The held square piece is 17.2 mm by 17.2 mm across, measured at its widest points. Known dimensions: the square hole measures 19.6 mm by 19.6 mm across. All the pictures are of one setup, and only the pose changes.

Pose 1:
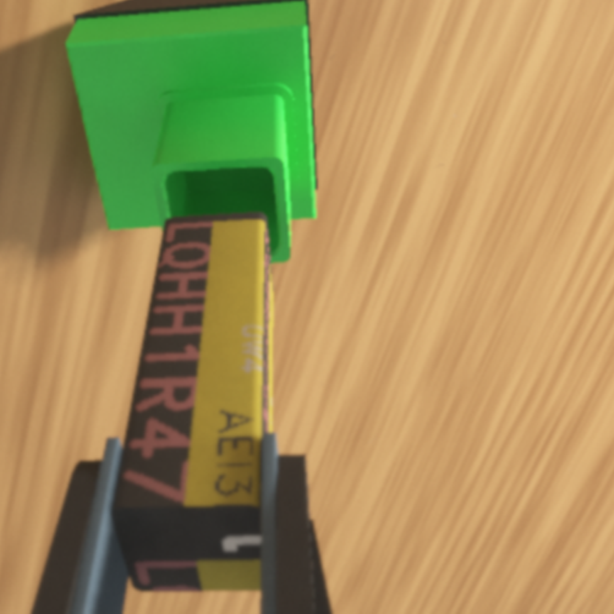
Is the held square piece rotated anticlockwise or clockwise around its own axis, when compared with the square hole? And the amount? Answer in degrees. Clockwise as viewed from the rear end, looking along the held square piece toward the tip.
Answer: 0°
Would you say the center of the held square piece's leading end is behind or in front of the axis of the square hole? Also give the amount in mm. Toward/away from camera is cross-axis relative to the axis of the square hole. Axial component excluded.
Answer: 0.0 mm
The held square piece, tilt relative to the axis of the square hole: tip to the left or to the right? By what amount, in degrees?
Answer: 0°
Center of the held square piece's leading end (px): (219, 255)
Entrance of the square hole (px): (223, 215)

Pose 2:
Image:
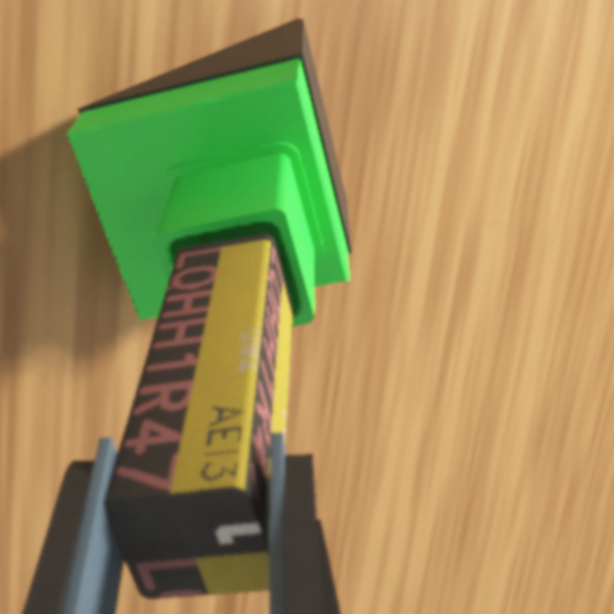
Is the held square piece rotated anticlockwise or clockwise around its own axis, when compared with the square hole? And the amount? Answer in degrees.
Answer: Clockwise, 2°
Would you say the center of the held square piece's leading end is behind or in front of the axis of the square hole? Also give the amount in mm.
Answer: Behind, 0.3 mm
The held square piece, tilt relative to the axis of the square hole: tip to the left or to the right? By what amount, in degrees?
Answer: Right, 1°
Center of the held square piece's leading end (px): (235, 282)
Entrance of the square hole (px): (234, 279)

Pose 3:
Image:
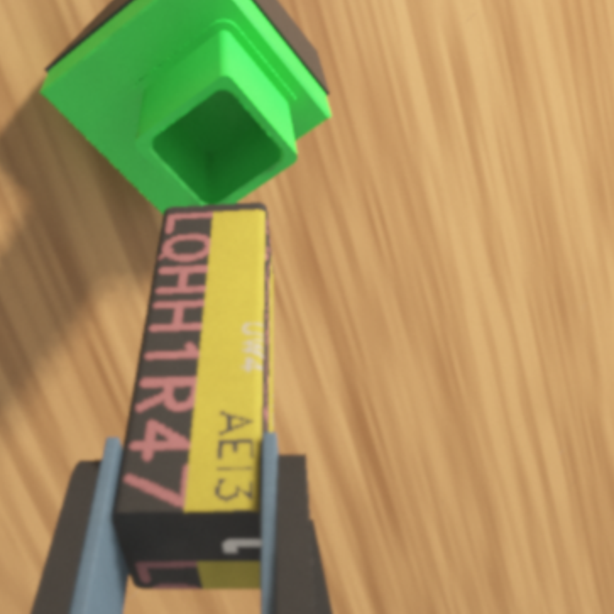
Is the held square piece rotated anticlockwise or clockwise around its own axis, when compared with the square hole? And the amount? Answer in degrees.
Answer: Clockwise, 32°
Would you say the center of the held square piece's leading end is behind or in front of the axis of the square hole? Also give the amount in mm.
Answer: Behind, 3.4 mm
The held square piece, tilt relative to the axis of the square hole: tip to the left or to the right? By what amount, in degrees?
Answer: Right, 4°
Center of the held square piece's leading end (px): (219, 244)
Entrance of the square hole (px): (216, 151)

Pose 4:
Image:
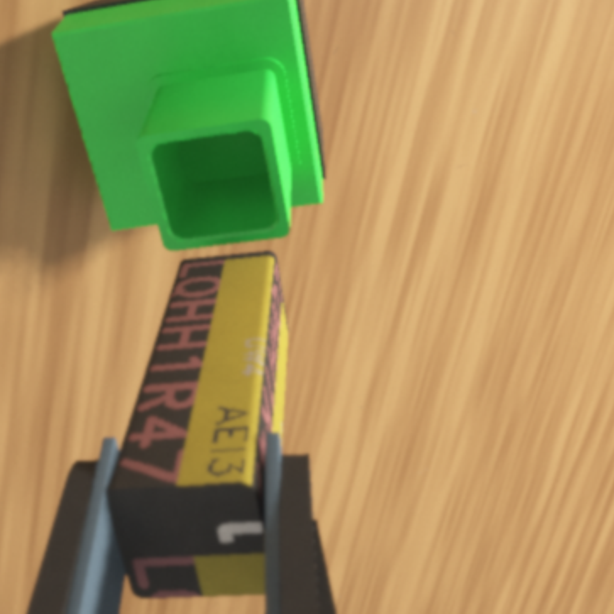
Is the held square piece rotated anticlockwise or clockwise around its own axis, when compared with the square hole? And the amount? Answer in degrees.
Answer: Clockwise, 1°
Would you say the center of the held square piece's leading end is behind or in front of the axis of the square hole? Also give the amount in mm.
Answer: Behind, 16.1 mm
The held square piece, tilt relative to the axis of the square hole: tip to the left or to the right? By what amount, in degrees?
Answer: Right, 2°
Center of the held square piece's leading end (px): (234, 297)
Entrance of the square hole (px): (214, 188)

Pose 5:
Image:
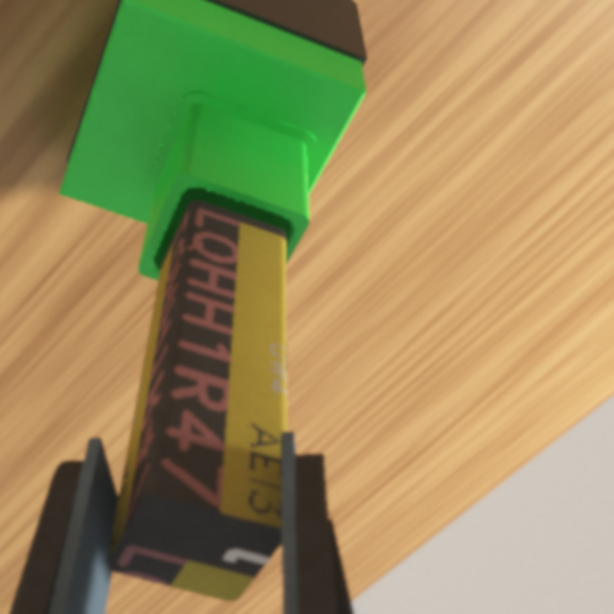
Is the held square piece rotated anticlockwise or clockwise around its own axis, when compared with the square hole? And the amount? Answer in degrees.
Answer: 0°
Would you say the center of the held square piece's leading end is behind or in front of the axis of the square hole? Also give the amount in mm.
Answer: Behind, 0.4 mm
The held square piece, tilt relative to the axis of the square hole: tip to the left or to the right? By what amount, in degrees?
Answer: 0°
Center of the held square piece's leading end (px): (221, 251)
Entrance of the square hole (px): (221, 246)
